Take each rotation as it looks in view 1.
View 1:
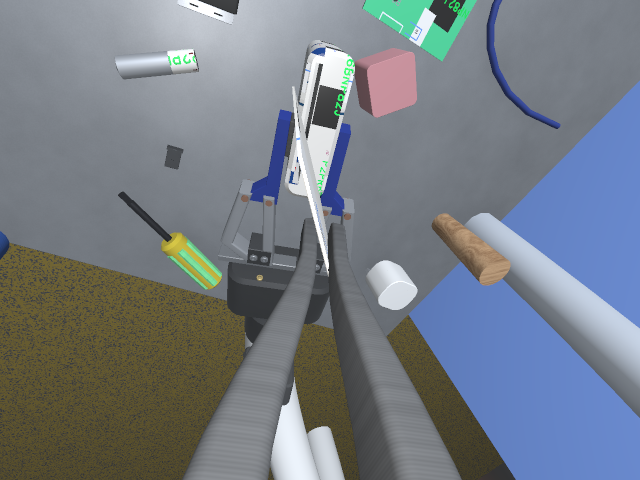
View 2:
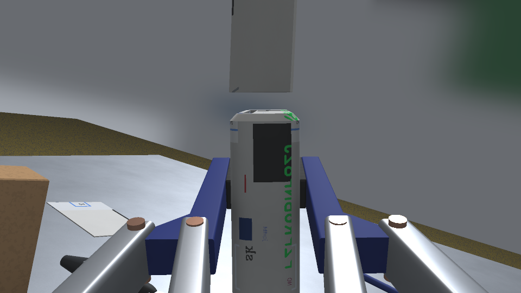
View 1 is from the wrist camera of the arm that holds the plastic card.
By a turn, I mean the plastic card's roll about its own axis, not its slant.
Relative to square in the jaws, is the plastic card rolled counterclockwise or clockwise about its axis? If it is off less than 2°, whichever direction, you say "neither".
counterclockwise
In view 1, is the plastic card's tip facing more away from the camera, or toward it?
away
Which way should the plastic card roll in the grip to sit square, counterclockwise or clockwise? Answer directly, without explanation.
clockwise
